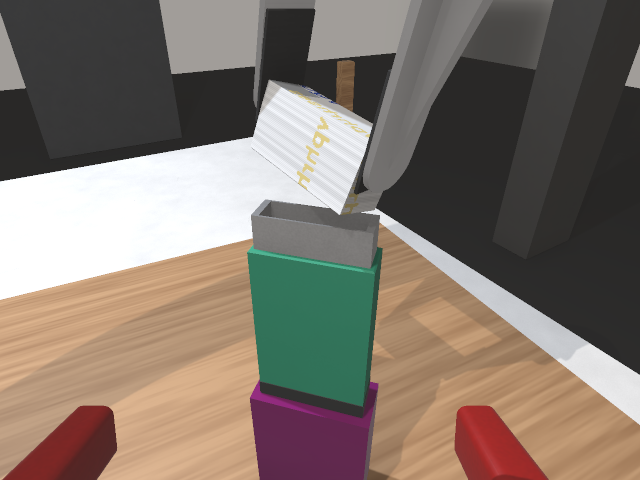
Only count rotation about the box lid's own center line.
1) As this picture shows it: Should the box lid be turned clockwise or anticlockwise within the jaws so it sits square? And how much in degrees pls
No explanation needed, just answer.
2 degrees anticlockwise
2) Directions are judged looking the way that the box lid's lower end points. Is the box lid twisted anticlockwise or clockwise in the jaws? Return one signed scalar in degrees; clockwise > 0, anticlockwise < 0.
+2
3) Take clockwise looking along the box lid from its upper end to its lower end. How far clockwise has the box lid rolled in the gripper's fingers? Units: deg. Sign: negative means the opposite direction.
+2
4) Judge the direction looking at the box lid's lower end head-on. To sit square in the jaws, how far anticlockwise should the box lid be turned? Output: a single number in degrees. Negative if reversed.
-2
